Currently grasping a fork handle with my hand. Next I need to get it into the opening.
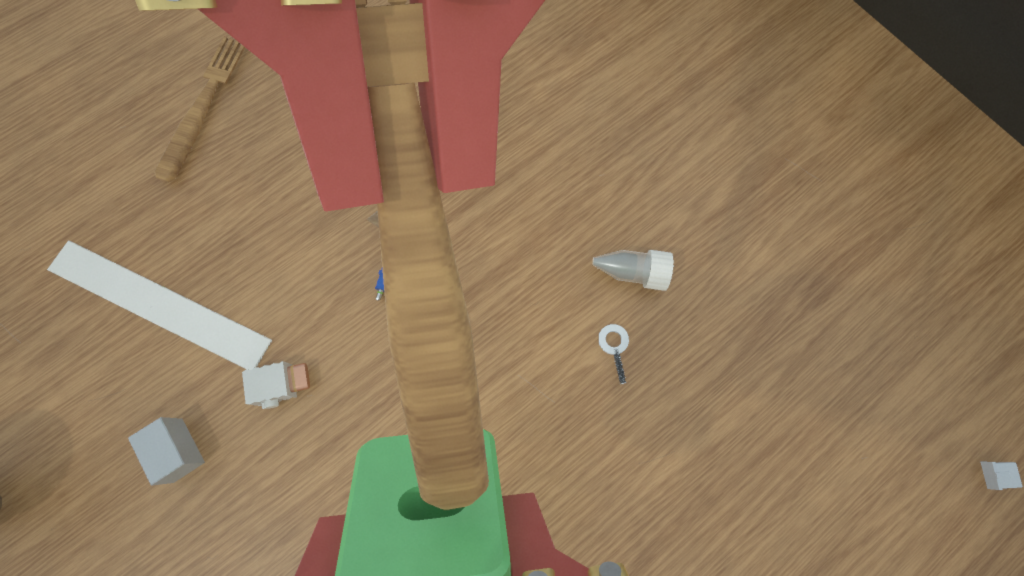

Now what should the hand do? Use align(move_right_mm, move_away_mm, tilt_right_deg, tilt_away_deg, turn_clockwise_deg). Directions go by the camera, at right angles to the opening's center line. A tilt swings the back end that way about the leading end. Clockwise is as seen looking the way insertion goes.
align(-5.2, 5.6, 2, 2, 1)

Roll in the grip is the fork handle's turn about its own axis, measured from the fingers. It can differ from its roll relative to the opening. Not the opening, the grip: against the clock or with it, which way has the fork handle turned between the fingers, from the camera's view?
with

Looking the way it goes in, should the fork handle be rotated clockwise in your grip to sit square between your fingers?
No

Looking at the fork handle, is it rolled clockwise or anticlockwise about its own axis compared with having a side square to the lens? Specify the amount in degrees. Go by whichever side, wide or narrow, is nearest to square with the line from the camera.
clockwise, 4°

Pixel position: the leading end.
(456, 498)

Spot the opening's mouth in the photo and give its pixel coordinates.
(433, 500)

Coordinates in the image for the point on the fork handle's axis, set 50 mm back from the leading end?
(425, 305)

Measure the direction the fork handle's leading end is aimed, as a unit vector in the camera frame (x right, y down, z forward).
[0.06, 0.87, 0.49]

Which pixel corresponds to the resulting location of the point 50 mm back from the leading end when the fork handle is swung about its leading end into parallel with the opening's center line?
(434, 299)

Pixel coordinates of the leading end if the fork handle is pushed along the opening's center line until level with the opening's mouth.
(458, 515)

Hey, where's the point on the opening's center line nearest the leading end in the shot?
(430, 483)
